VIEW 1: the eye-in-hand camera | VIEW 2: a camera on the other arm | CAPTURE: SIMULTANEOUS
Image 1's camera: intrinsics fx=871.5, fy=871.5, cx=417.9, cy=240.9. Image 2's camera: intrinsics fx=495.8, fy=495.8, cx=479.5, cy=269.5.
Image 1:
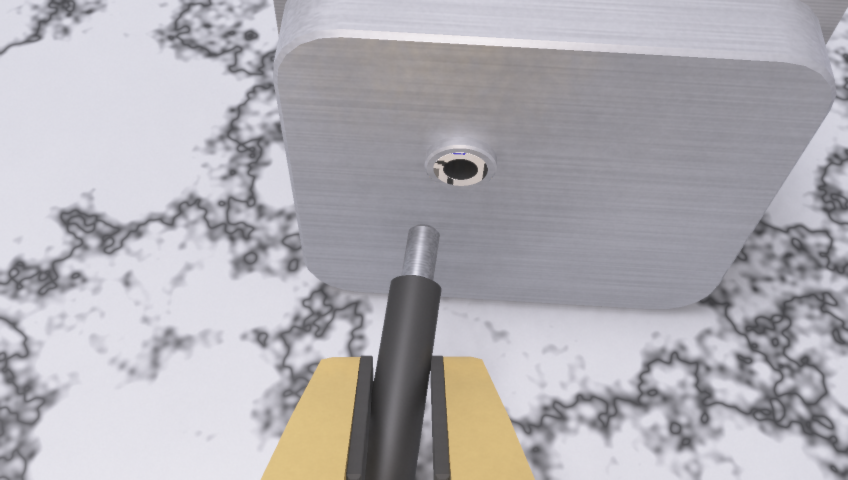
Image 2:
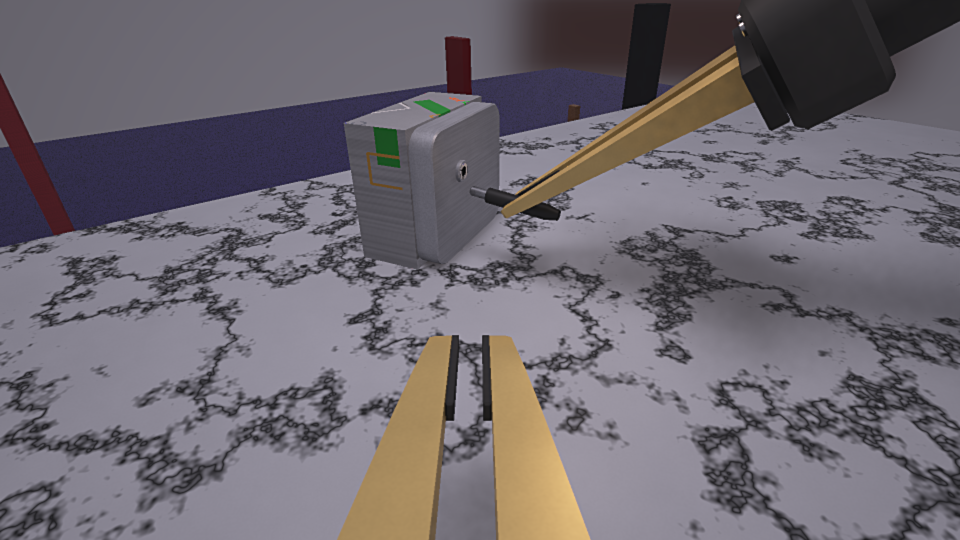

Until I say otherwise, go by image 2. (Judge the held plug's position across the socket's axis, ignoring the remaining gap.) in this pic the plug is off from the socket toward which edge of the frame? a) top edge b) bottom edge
b
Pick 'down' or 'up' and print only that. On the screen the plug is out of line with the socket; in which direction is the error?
down
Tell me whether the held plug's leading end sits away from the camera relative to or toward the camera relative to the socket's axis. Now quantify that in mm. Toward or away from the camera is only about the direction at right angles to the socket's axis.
Toward, 2 mm
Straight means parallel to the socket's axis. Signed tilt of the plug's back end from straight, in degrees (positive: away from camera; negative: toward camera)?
-2.6°
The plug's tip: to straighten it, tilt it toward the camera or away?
Toward, by 2.6°.
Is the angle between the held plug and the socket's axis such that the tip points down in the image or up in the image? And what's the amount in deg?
Up, 6.1 deg
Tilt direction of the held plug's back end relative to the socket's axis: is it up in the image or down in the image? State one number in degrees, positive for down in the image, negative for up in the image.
+6.1
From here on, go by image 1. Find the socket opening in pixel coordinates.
(460, 169)
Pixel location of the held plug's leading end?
(424, 229)
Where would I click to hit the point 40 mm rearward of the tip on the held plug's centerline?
(389, 458)
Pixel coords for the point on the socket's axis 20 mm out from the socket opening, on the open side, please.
(456, 271)
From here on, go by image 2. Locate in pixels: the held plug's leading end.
(471, 190)
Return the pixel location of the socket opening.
(463, 171)
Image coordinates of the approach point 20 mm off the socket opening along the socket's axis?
(496, 176)
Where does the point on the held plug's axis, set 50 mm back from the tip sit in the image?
(553, 214)
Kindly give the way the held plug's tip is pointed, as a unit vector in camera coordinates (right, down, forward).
[-0.86, -0.31, 0.40]
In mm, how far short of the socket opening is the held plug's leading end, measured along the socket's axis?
7 mm
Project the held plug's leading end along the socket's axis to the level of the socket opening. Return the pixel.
(459, 188)
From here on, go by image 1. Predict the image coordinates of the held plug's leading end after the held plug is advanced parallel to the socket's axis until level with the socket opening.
(426, 195)
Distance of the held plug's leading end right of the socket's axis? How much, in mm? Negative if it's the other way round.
-6
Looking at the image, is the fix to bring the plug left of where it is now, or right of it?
The fix is to bring it right.
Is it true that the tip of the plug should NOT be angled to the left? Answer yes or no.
no
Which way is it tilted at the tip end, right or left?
right
